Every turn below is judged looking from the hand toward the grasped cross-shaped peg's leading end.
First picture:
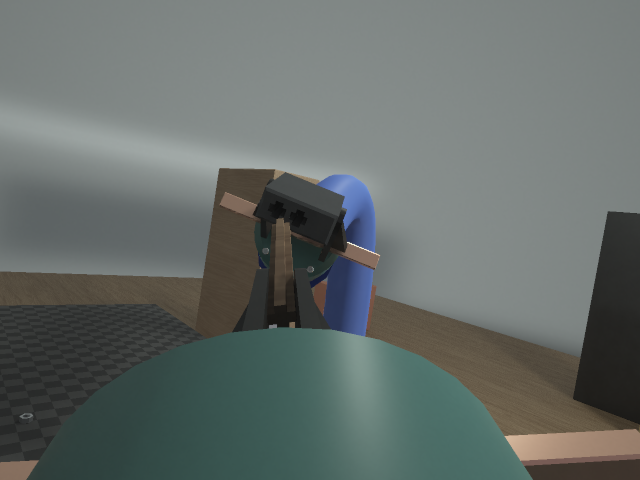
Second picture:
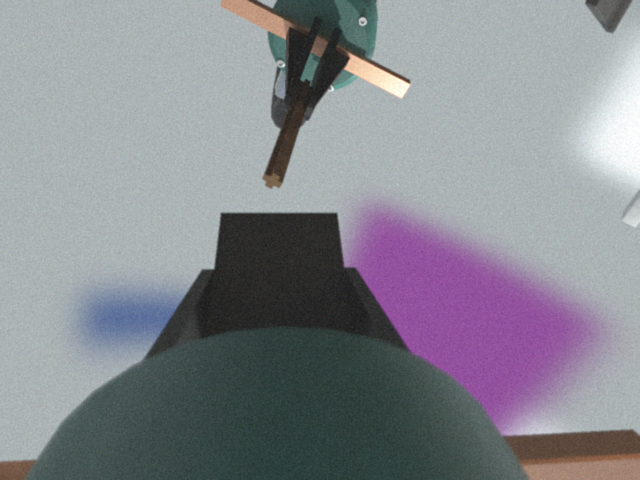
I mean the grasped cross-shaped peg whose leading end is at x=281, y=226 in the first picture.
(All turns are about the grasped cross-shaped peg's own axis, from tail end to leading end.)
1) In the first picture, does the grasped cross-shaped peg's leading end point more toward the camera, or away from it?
away
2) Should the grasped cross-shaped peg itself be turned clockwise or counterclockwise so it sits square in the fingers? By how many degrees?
clockwise, 7°
